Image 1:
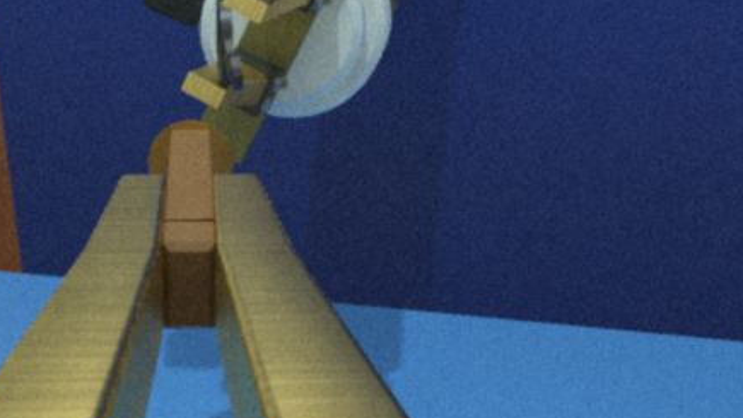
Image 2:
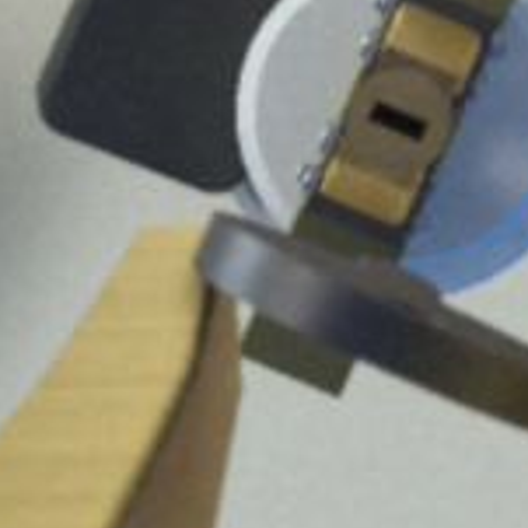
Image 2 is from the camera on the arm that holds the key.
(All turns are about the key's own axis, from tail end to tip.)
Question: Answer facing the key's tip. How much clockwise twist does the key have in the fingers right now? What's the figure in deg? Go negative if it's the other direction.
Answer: -26.5
